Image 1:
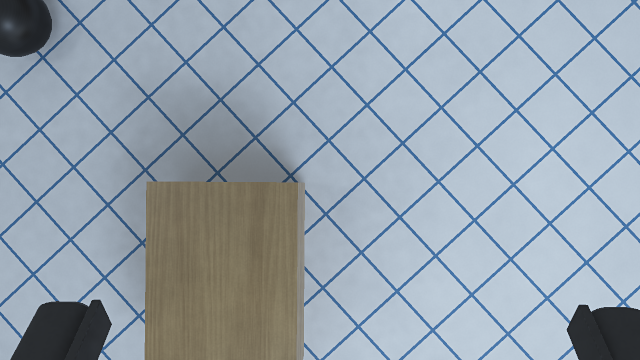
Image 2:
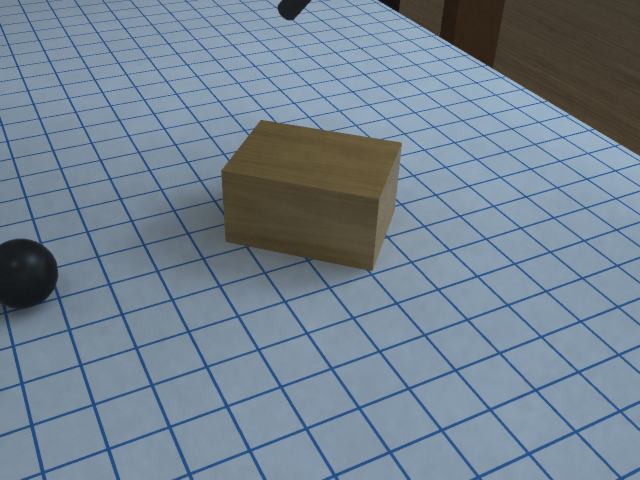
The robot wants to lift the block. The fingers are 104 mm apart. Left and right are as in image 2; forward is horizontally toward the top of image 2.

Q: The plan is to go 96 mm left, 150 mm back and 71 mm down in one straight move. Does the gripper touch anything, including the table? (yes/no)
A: no
